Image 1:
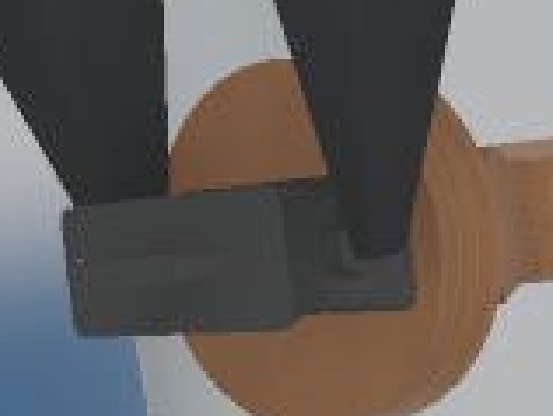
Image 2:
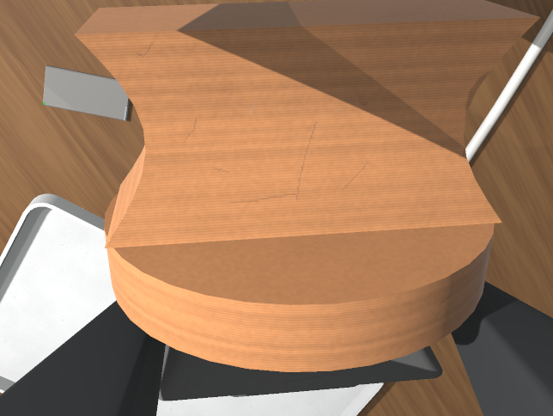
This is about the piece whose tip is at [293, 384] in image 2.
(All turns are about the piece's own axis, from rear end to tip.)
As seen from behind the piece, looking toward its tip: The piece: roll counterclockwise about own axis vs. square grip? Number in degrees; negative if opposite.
5
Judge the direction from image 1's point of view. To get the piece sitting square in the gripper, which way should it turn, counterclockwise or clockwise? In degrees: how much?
counterclockwise, 5°
